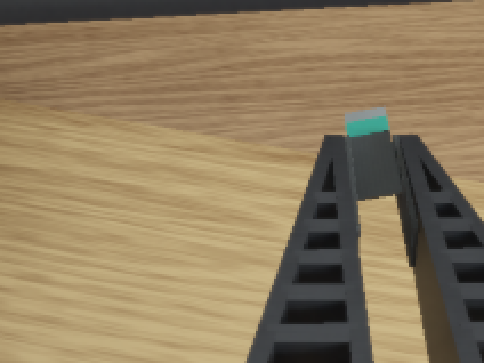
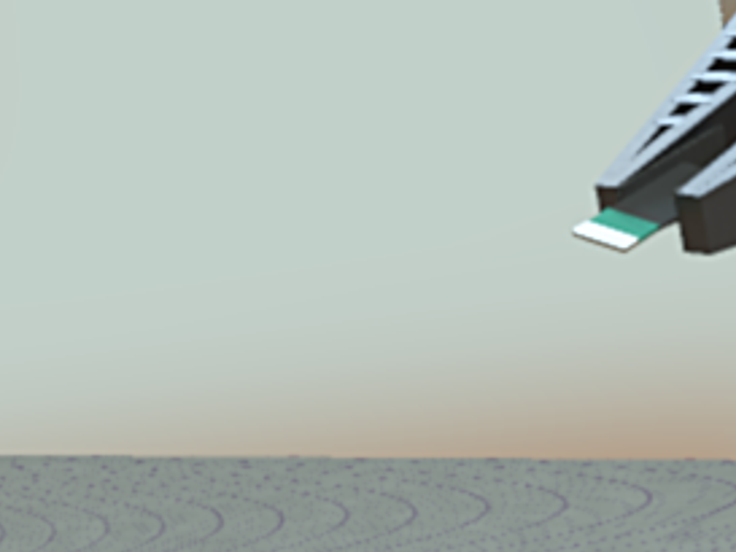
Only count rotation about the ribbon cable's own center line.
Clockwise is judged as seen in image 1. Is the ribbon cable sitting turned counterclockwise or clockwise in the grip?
counterclockwise
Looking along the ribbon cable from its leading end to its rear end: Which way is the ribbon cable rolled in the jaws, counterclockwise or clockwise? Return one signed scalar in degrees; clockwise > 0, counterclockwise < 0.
12
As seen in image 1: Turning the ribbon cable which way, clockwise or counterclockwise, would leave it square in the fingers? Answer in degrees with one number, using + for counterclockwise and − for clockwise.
-12
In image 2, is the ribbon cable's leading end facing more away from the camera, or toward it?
toward
